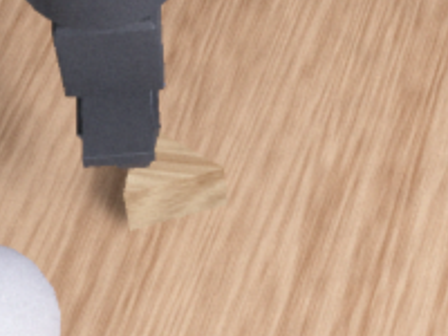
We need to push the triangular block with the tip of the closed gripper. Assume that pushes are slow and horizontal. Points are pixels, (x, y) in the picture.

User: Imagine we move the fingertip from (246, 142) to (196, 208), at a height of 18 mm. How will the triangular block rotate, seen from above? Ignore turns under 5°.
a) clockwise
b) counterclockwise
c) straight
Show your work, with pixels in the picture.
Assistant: In the picture, it goes mostly down.
The center of mass is at (165, 179). Projected to the push's height, it's at (164, 175).
The push's line passes right of the center of mass.
Pushing down, right of the center of mass, turns it clockwise.
Answer: a
